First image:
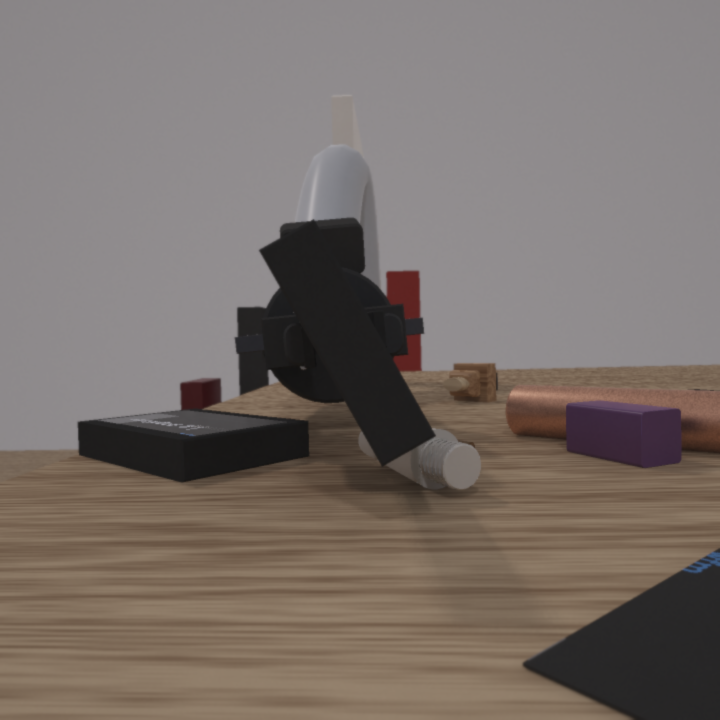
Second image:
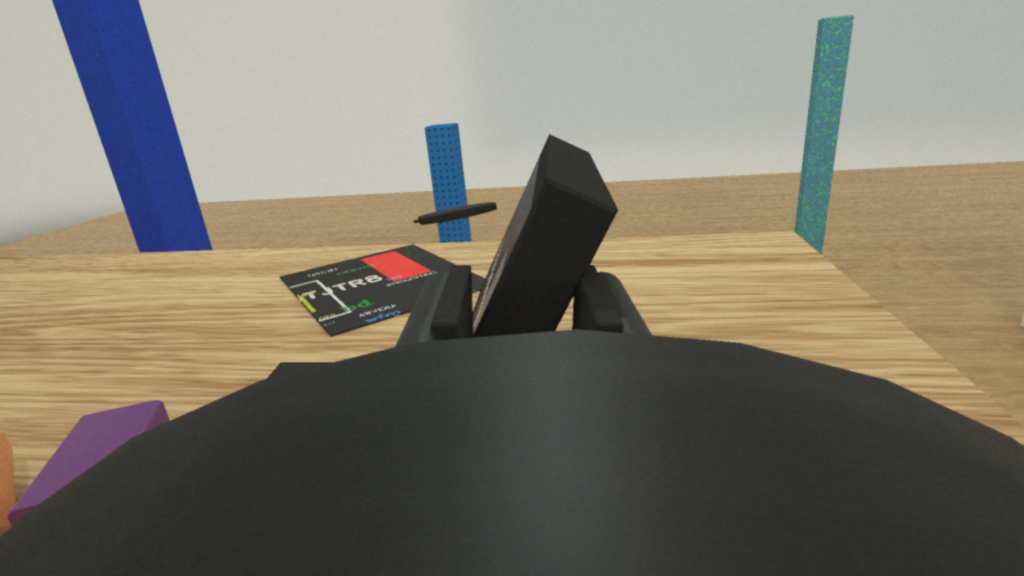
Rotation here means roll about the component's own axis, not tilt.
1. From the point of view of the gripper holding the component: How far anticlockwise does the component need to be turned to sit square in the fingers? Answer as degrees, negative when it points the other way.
23

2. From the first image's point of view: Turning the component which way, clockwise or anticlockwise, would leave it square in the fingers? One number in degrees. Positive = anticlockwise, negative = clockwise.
-23
